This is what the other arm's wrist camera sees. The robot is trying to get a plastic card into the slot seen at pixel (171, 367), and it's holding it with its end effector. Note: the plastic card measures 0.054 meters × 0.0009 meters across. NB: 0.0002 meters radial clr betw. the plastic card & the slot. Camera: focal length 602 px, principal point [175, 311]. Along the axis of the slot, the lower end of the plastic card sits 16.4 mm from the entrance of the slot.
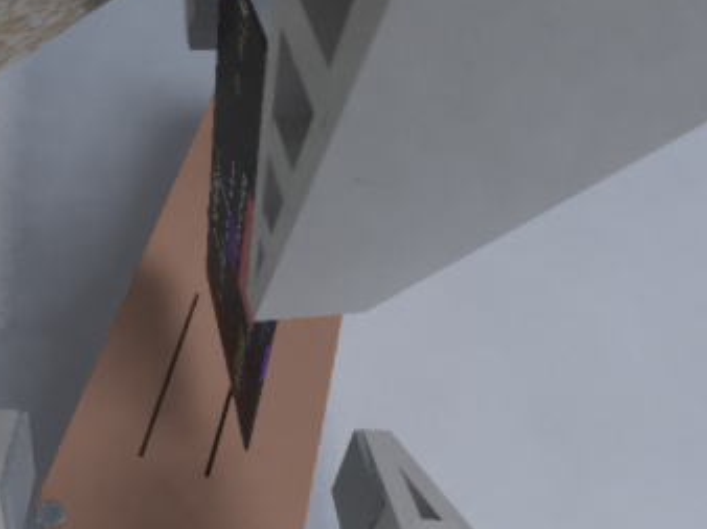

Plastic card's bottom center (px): [224, 352]
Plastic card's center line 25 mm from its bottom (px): [231, 292]
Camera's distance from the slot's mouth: 17.0 cm
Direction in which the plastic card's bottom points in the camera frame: [0.01, 0.58, 0.81]
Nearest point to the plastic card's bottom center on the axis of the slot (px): [173, 337]
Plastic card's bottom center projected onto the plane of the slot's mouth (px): [218, 381]
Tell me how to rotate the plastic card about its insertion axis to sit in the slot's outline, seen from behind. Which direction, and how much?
Clockwise, 25 degrees
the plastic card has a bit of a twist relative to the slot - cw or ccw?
ccw
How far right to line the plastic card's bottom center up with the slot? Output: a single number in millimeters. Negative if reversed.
-13.6
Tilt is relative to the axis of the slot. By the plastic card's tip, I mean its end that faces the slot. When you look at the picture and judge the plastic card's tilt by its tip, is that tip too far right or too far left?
The tip is too far right.
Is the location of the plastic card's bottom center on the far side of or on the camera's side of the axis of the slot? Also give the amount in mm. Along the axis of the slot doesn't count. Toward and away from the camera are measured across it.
2.4 mm to the camera's side
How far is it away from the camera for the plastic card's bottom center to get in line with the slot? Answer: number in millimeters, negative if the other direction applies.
2.4
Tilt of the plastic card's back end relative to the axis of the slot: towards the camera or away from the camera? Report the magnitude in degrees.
1 degree away
